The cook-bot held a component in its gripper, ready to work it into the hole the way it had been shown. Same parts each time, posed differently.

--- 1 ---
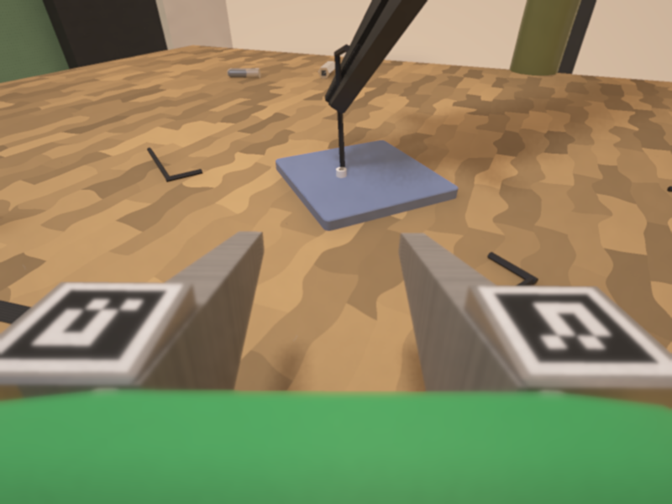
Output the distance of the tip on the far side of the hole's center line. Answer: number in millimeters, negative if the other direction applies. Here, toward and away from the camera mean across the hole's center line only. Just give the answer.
-1.2

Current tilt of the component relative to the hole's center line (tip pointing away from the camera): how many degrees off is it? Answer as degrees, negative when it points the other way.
-15

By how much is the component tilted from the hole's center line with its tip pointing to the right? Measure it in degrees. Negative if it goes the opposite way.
3

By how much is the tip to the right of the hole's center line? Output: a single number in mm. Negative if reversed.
0.7
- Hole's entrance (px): [341, 169]

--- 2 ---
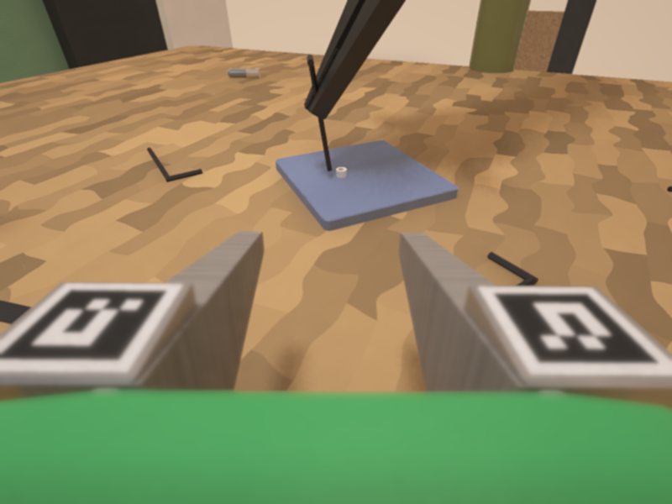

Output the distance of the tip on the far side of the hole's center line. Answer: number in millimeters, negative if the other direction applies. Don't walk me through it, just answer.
-3.1

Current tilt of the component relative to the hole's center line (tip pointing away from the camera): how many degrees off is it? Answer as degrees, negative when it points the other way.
-3

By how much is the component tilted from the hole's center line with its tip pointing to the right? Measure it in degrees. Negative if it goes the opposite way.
8

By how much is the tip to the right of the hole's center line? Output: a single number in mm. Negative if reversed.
-7.1
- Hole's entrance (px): [341, 169]

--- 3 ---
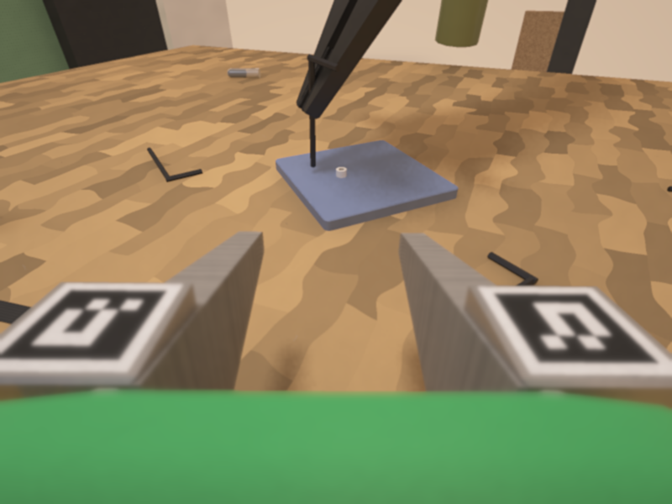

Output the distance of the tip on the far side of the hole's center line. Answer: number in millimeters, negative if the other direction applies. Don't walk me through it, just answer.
4.5

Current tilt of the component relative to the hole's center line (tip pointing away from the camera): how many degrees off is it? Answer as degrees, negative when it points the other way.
5

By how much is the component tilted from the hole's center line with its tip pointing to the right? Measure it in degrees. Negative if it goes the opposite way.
-2

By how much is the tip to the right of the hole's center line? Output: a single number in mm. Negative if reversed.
-17.4
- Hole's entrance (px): [341, 169]

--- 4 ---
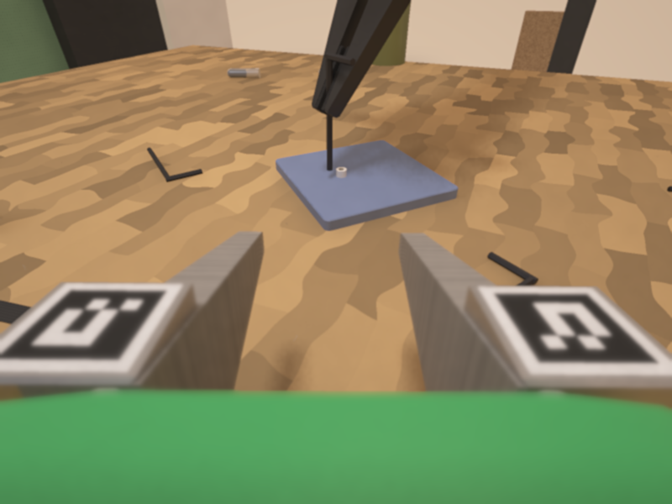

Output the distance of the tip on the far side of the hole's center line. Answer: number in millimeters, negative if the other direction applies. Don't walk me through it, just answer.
-3.4

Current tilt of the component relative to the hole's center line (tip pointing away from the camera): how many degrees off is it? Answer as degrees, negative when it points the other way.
-1

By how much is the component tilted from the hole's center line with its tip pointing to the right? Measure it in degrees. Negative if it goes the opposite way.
-1

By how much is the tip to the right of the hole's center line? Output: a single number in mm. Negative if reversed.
-7.1
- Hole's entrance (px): [341, 169]

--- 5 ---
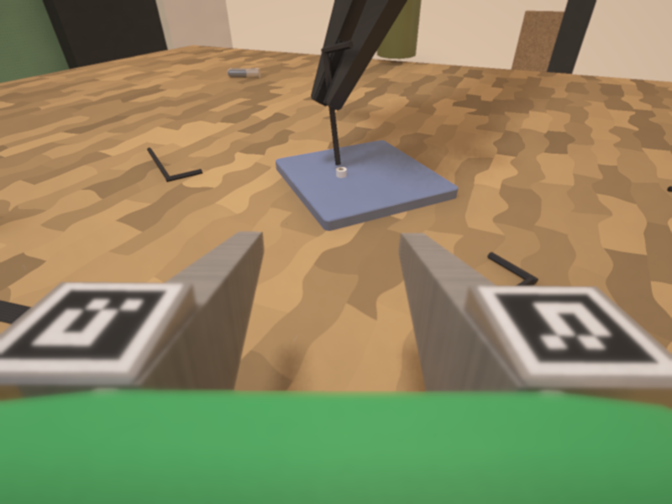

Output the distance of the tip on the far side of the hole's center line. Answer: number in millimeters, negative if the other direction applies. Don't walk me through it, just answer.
-1.0

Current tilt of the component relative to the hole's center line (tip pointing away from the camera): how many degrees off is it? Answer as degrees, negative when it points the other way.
-12

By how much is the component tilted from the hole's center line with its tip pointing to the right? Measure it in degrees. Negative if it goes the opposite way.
6

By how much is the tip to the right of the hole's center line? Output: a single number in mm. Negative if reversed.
-1.9
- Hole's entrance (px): [341, 169]

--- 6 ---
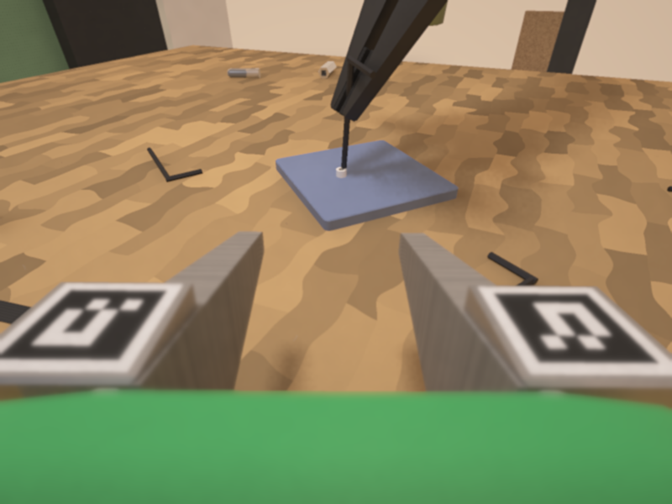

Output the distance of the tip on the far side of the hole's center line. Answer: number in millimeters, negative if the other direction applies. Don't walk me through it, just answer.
0.6

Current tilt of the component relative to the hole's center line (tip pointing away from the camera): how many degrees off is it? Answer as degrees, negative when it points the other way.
8

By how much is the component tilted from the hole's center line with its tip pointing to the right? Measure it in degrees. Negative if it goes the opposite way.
-3

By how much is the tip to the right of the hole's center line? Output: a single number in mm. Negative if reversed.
1.5
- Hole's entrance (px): [341, 169]

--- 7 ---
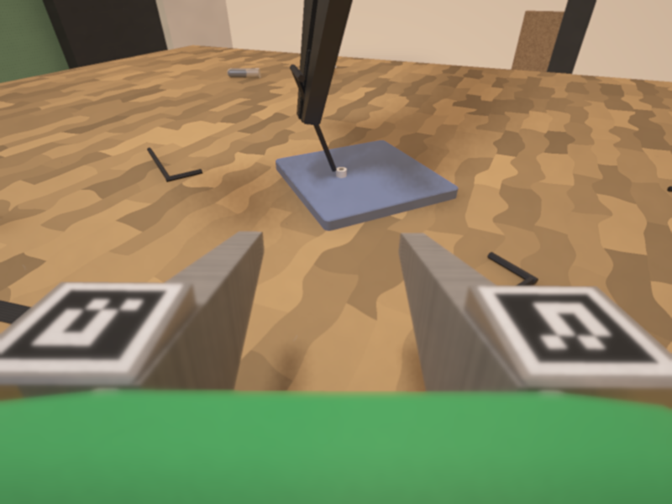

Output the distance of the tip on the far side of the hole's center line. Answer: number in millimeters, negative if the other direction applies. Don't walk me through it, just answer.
-3.0

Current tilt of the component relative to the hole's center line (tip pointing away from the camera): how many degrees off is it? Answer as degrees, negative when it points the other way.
6

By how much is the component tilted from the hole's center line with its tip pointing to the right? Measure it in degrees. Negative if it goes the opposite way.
19

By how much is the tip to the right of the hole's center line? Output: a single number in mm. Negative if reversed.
-4.2
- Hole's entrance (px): [341, 169]

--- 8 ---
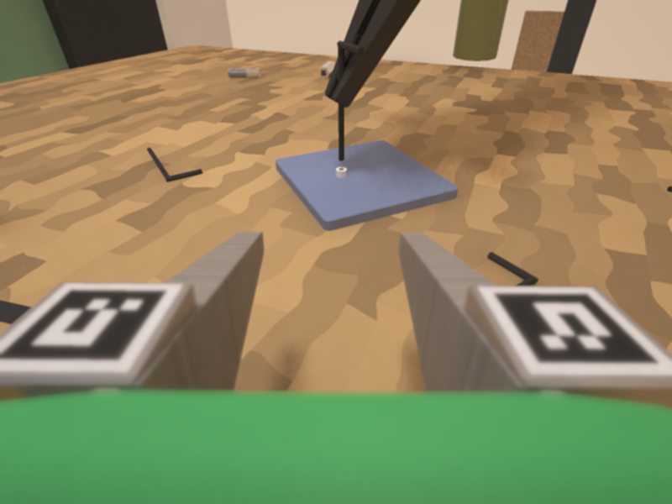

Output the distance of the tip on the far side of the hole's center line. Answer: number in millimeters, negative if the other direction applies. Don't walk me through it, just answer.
0.0

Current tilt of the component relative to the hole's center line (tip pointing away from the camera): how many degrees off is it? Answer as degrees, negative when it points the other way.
0

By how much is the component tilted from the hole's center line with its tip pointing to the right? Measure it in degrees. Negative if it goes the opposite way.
0

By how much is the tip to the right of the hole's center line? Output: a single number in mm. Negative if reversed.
0.0
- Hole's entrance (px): [341, 169]
